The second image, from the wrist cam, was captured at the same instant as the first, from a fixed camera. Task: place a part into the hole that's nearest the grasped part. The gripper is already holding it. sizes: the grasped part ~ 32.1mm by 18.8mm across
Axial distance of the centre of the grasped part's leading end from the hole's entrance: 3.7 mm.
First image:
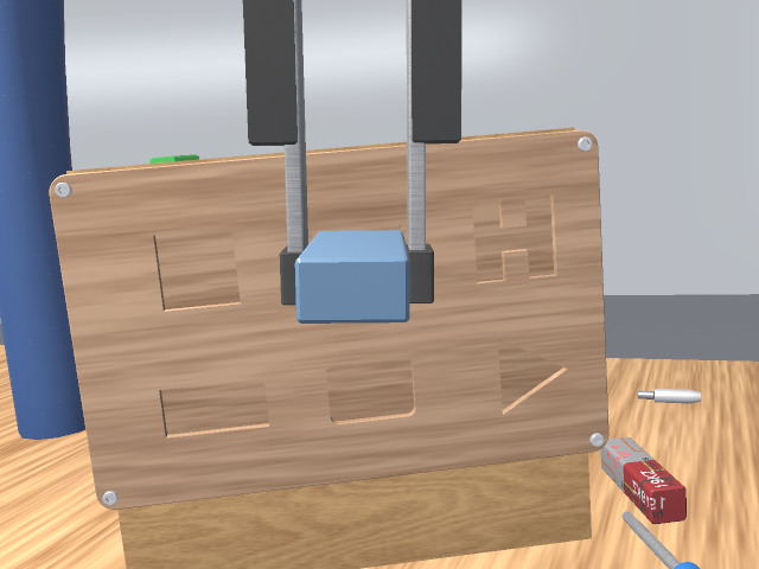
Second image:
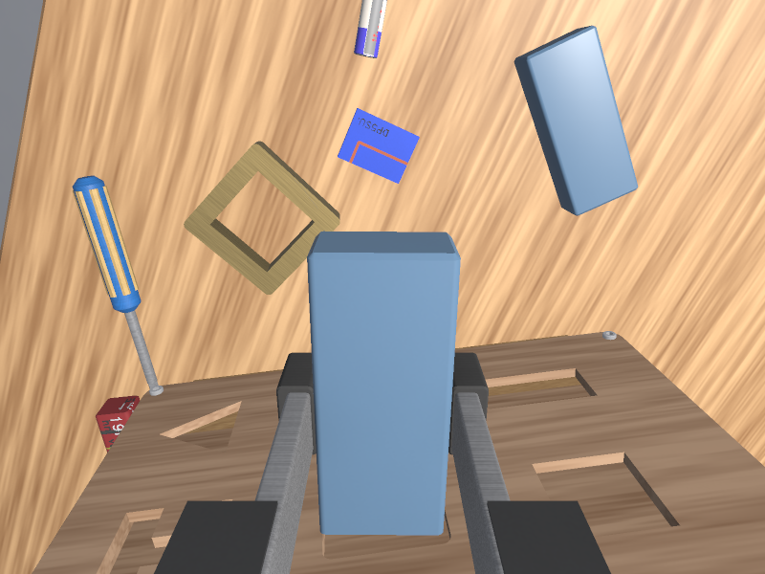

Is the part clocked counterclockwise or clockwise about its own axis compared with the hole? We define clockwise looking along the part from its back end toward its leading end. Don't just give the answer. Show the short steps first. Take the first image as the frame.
Across its leading end, its midline runs from (321, 255) to (400, 254)
Matched to the hole, that would run from (321, 258) to (400, 251)
So it's rolled about 4° clockwise
Final answer: clockwise
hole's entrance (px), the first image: (358, 254)
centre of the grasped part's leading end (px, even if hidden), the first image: (360, 255)
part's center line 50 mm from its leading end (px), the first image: (356, 276)
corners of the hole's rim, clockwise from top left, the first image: (311, 231), (401, 223), (405, 277), (316, 285)
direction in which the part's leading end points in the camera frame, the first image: [0.01, -0.17, 0.99]
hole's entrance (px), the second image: (384, 520)
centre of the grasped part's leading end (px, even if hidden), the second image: (381, 510)
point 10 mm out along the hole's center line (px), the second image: (380, 492)
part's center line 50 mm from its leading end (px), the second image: (382, 348)
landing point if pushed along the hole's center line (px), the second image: (382, 520)
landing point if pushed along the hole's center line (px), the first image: (360, 254)
